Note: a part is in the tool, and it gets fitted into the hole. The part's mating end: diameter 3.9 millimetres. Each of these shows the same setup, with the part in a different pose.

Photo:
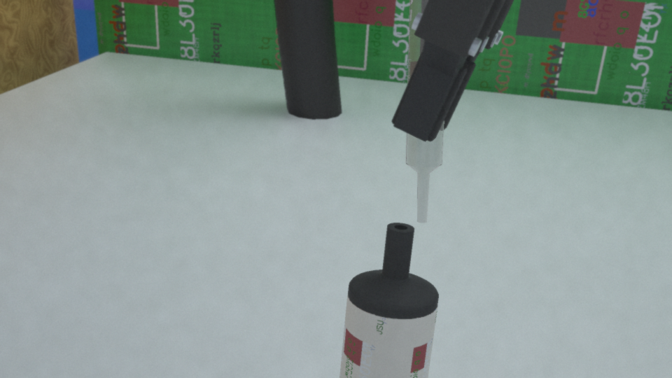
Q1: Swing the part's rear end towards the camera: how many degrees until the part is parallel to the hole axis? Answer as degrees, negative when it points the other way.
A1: 1.2
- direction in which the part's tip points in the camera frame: [0.00, 0.97, 0.26]
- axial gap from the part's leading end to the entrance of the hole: 5 mm

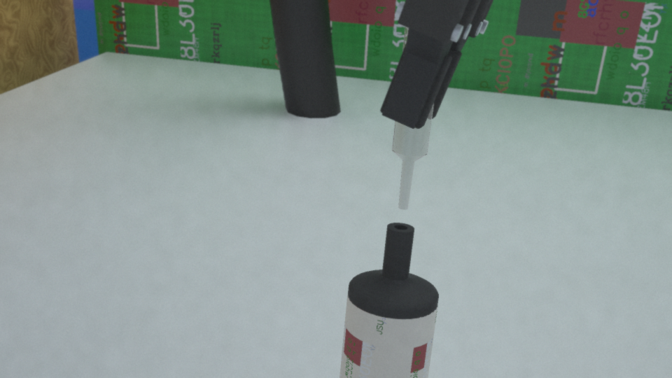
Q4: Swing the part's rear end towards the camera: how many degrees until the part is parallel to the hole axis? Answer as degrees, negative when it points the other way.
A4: 0.0
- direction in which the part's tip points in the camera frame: [-0.08, 0.95, 0.29]
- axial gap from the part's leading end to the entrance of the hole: 7 mm
